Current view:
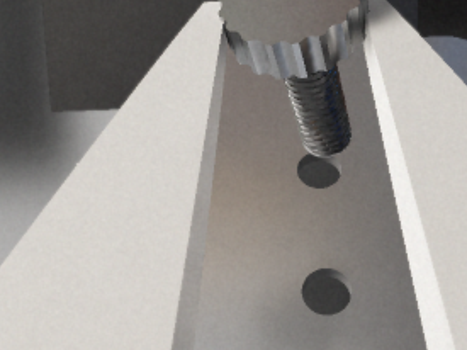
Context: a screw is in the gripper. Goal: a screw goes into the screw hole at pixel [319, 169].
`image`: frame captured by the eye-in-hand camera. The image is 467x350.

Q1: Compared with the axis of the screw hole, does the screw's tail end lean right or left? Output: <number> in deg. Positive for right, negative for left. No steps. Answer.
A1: -10

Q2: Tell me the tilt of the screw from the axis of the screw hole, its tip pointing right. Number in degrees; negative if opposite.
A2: 10

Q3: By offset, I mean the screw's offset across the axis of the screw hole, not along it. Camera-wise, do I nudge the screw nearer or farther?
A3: farther

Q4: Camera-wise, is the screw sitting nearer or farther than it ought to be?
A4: nearer

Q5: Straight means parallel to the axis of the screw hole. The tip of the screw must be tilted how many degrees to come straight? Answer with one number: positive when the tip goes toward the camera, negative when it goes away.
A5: -2°

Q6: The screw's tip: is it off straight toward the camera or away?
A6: Toward, by 2°.

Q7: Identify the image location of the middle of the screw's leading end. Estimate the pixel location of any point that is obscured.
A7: (327, 138)

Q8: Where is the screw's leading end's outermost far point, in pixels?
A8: (327, 119)

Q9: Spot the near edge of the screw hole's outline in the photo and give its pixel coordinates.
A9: (318, 188)

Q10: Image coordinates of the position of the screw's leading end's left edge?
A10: (303, 140)

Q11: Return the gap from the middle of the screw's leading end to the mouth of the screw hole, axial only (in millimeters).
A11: 36

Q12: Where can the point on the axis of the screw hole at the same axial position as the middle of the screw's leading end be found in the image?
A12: (320, 86)
